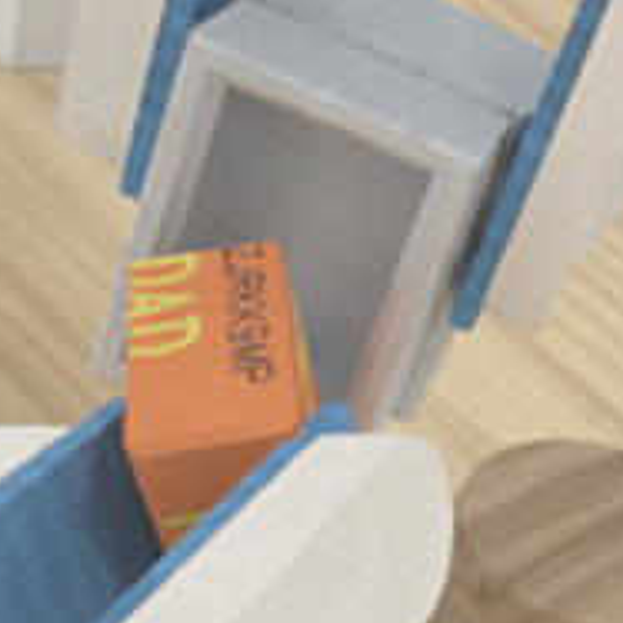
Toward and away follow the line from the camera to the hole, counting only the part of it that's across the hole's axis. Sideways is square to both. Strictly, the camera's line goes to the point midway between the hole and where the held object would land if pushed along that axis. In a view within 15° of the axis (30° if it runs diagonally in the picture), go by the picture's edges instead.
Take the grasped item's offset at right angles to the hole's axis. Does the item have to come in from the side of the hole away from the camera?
Yes
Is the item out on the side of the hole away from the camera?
Yes
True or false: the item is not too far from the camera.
False
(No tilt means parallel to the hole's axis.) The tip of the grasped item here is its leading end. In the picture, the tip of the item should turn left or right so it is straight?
right
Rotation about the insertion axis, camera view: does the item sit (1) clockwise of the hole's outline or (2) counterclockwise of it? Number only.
2
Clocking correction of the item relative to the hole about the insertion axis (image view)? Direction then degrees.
CW 26 deg
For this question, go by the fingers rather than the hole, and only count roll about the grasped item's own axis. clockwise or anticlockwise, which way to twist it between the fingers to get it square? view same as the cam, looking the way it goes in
anticlockwise
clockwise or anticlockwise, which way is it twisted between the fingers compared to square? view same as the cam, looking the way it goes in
clockwise
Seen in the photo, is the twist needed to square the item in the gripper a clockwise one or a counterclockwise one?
It's a counterclockwise twist.
